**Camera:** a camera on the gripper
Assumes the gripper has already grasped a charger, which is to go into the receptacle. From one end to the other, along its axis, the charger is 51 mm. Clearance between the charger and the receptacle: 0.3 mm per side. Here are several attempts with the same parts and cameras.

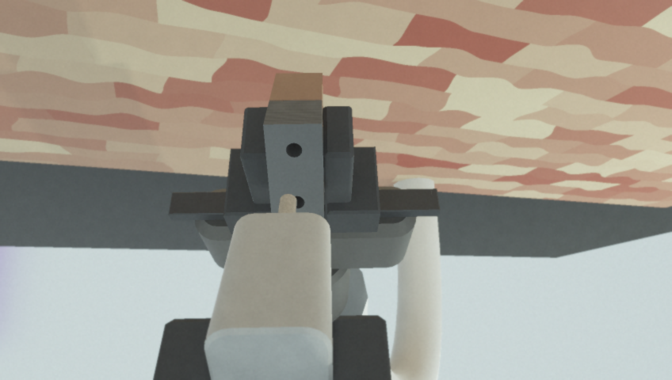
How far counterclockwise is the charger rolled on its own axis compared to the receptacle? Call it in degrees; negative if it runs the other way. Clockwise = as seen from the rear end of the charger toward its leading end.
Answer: 0
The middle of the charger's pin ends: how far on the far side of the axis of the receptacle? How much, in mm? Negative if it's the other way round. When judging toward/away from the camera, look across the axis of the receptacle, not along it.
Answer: 0.0
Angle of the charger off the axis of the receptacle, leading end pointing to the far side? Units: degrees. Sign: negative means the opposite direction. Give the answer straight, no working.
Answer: 0
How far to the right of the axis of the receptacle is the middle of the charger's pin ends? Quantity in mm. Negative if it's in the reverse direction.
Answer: 0.0
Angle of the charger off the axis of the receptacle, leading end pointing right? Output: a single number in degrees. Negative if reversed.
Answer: 0
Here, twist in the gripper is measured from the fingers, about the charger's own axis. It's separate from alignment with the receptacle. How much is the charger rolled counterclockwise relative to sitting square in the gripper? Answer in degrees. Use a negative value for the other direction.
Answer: 0
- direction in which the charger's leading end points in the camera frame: [-0.02, -0.53, 0.84]

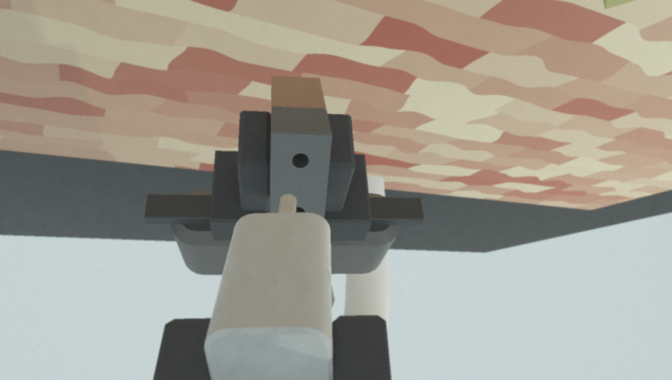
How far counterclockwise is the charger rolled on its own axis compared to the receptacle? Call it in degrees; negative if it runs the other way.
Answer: 5
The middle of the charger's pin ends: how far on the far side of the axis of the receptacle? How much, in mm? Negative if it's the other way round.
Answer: -0.5
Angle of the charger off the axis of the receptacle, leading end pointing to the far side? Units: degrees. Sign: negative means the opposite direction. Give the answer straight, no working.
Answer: 1
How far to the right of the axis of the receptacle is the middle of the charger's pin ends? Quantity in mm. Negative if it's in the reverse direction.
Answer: -3.1
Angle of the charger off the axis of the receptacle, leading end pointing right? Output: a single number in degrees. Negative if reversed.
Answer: 5
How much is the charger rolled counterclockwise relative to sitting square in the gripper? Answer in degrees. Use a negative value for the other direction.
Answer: 0
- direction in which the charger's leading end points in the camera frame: [-0.02, -0.53, 0.84]

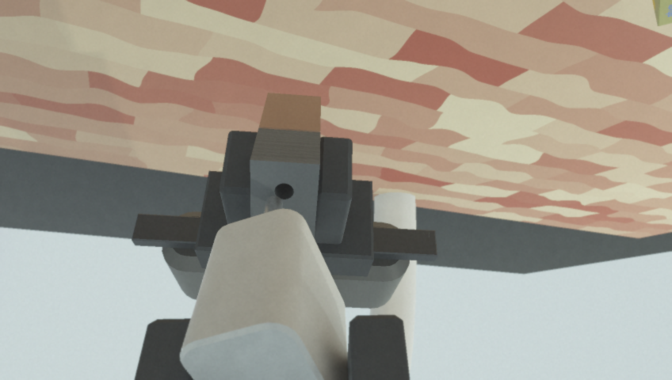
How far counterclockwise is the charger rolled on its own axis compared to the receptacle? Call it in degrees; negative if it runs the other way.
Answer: 24
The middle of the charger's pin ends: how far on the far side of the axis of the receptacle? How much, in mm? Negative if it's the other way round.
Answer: 1.5
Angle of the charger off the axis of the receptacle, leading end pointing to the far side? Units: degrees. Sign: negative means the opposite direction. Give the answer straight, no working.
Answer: 0
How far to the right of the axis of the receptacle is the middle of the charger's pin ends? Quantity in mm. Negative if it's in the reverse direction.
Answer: 1.6
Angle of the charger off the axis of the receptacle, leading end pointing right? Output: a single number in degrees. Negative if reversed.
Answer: 0
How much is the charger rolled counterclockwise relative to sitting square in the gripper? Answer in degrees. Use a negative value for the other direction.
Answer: 19
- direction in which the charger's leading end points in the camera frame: [-0.02, -0.53, 0.84]

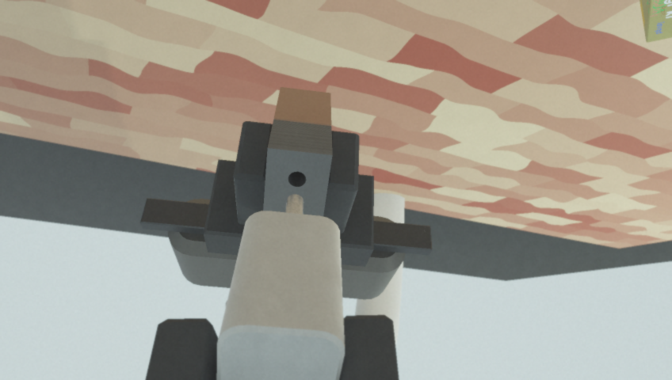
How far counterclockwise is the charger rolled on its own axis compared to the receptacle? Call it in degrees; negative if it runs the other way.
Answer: 0
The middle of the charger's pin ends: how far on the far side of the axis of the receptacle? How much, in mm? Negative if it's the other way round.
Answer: 0.1
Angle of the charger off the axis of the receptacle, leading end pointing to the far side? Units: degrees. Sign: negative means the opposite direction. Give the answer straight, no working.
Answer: 0
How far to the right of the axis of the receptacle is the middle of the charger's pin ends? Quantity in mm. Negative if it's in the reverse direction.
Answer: 0.0
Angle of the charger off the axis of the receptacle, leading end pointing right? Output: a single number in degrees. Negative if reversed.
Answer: 0
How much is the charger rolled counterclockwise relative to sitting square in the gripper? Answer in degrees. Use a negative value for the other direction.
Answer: -8
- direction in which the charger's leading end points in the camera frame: [-0.02, -0.53, 0.85]

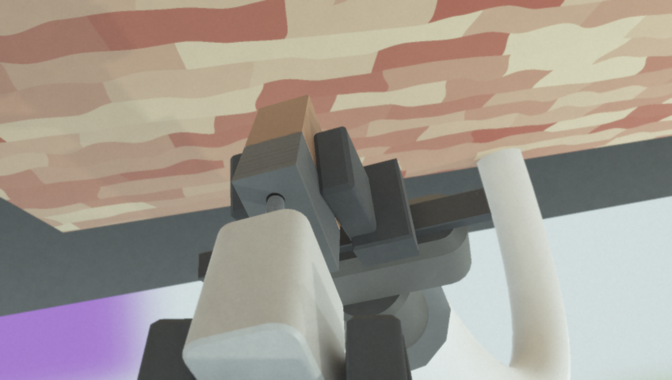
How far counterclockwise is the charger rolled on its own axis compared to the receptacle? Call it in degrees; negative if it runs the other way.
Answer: -1
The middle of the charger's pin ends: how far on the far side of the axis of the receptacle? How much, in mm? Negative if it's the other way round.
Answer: -0.1
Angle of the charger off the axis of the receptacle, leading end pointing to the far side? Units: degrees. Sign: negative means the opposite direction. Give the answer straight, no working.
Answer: 1
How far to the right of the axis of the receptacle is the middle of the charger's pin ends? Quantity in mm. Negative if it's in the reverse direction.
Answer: 0.1
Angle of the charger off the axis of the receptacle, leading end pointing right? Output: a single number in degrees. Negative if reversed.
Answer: -2
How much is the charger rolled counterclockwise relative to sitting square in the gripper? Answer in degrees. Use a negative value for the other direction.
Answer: 16
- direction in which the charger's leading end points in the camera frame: [-0.02, -0.53, 0.84]

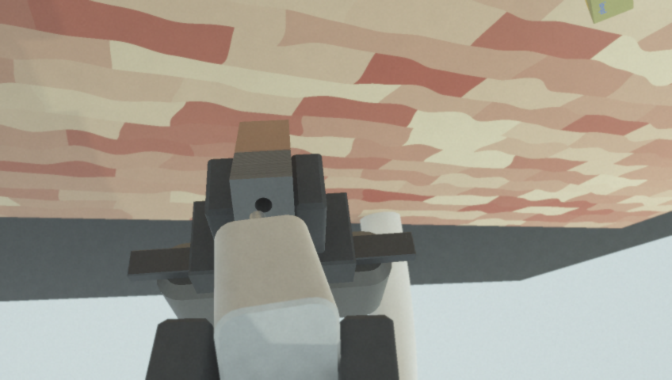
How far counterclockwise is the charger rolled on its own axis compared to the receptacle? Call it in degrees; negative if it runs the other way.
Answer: 0
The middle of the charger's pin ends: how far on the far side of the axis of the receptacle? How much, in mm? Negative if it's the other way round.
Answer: -2.0
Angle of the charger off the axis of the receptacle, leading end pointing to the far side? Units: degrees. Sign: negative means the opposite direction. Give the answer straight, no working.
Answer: 6
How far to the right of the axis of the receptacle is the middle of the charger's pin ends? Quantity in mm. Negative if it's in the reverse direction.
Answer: -1.4
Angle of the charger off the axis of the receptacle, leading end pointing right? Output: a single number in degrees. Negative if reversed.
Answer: -6
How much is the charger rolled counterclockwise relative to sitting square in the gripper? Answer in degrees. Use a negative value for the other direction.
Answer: 1
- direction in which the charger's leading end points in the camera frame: [-0.22, -0.38, 0.90]

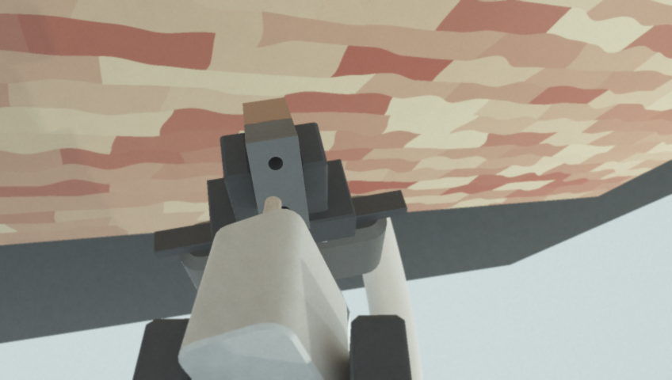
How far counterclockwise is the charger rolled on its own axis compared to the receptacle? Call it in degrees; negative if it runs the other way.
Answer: 16
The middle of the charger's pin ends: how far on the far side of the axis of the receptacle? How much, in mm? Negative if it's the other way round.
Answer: -7.4
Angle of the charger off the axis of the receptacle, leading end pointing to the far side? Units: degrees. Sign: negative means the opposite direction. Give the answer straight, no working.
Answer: -4
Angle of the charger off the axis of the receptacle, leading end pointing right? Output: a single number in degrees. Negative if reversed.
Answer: 10
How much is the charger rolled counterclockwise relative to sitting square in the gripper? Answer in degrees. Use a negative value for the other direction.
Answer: 21
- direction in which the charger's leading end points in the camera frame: [-0.02, -0.53, 0.84]

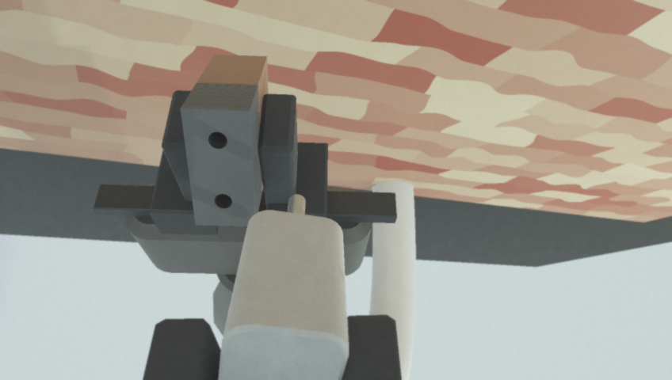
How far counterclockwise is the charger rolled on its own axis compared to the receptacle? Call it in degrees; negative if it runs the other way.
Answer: -8
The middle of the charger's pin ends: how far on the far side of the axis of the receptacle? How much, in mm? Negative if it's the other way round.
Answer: 6.6
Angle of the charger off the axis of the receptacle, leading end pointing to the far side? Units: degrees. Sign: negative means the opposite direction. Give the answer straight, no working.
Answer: 0
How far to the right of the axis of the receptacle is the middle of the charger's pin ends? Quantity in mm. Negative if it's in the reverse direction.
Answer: 21.7
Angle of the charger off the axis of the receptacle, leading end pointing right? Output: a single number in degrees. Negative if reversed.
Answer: 0
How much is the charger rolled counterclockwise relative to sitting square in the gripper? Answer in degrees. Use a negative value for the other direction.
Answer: -11
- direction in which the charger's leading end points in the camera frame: [-0.02, -0.53, 0.84]
